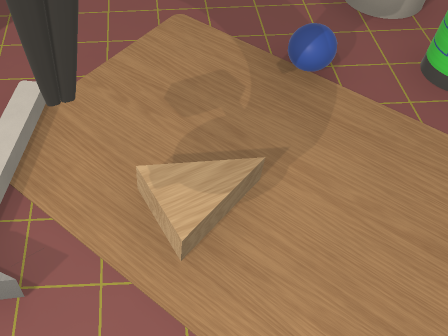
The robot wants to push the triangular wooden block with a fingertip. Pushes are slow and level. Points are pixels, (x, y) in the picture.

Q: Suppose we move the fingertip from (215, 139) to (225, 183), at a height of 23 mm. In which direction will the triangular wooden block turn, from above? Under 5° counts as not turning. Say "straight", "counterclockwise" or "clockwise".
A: clockwise
